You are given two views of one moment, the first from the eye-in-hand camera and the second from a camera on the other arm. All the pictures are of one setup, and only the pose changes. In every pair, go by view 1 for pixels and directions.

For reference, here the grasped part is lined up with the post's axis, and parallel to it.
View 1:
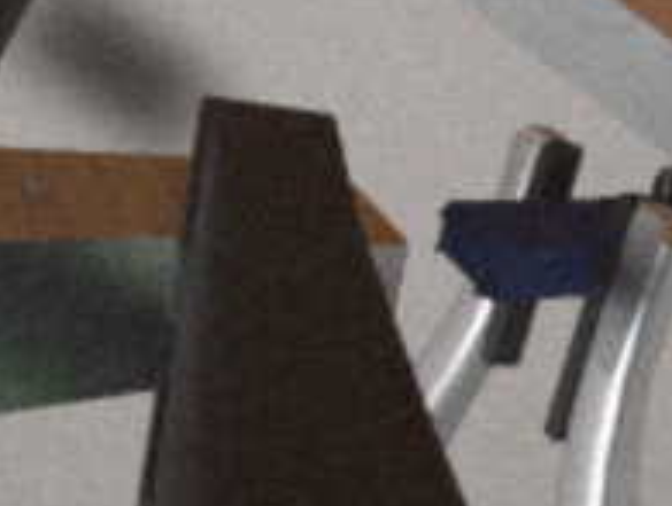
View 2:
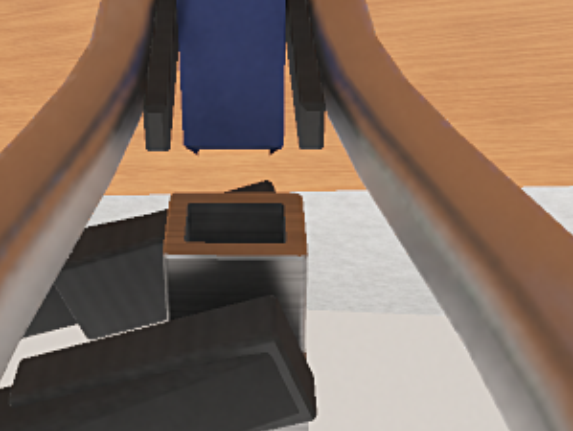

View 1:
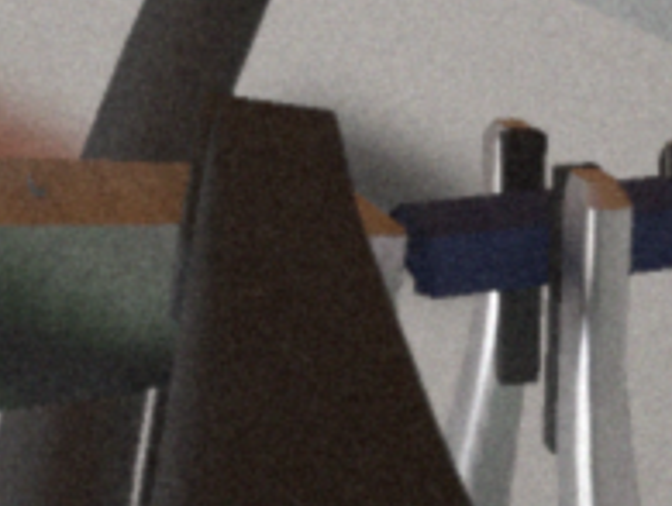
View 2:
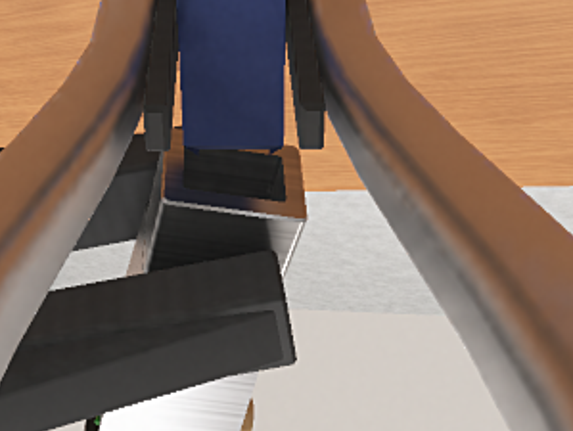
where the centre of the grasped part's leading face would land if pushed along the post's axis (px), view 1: (401, 251)
